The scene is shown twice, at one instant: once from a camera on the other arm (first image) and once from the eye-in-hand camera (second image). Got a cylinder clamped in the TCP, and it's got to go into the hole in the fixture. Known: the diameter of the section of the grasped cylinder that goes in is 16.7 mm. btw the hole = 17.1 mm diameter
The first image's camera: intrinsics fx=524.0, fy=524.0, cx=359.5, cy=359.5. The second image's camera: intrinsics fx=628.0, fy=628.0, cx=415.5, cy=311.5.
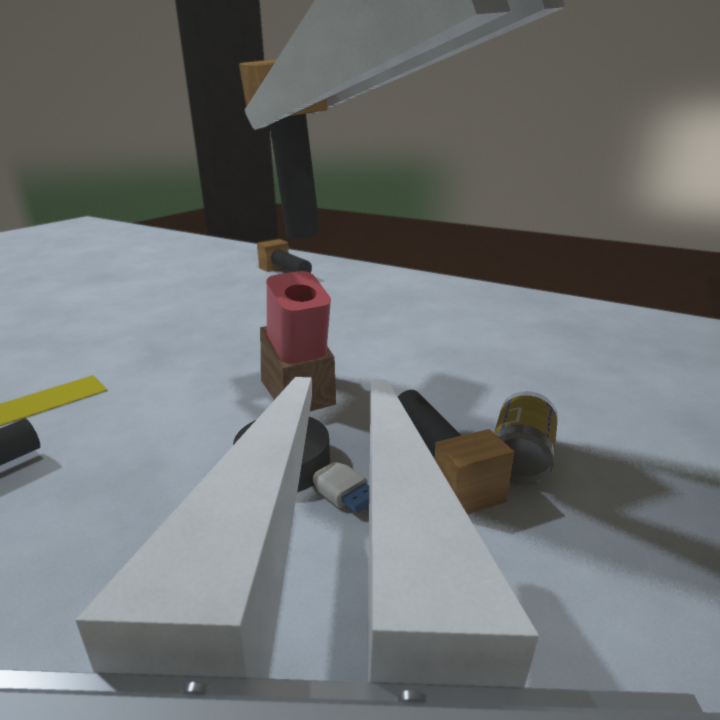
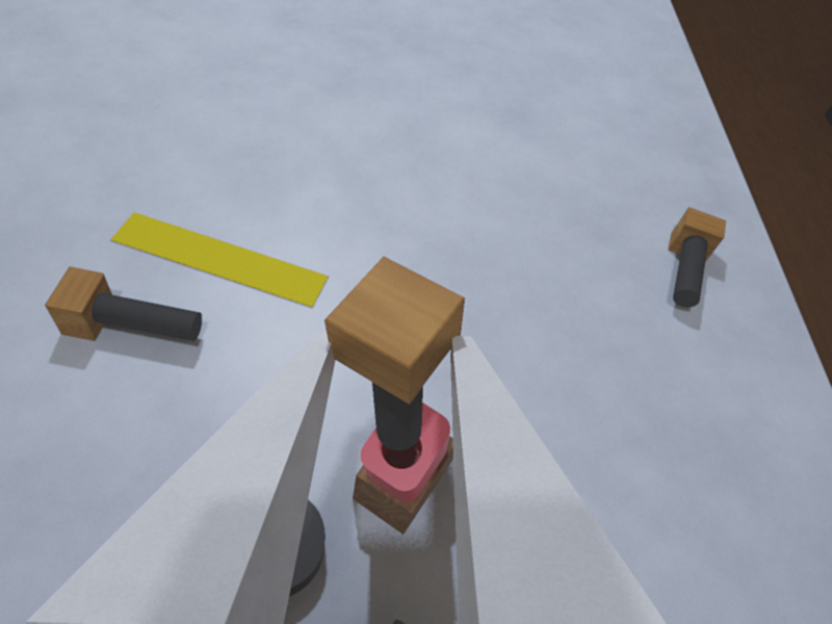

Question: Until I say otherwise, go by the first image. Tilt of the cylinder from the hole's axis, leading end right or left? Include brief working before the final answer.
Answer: Leading end at (303,232)
50 mm back along its center line: (288,122)
If it were straight, that would be at (307,126)
The difference has a component of 19.7 px left
At about 2.31 px/mm, that's 19.7 / 2.31 = 8.5 mm
Its rear end leans asin(8.5 / 50) = 10° that way, so its leading end points right
=> right
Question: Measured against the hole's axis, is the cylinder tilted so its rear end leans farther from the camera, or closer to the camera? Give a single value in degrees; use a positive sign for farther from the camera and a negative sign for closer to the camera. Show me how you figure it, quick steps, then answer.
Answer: If it were straight, the cylinder would be seen about 64° from end-on
It's seen about 72° from end-on
Its rear end leans 72 - 64 = 8° farther from the camera, so its leading end points closer to the camera
=> 8
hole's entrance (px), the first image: (300,292)
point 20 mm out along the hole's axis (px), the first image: (301,259)
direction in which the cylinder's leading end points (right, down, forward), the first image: [0.08, 0.84, 0.54]
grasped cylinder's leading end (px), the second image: (399,429)
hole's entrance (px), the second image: (401,448)
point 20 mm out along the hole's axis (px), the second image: (400,437)
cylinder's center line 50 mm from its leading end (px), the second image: (396,355)
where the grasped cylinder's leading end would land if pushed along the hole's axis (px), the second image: (401,448)
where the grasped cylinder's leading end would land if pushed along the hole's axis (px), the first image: (301,293)
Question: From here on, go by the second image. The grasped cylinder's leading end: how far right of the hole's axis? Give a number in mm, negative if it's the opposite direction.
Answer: 0.0
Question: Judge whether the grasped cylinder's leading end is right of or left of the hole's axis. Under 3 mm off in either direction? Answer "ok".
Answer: ok
